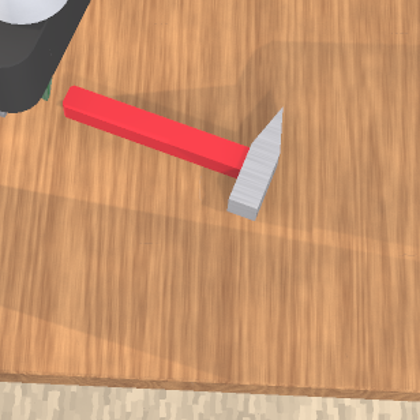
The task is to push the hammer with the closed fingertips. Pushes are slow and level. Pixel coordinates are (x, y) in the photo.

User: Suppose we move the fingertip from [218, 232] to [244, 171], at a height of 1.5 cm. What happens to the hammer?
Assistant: It slides along with almost no turn.
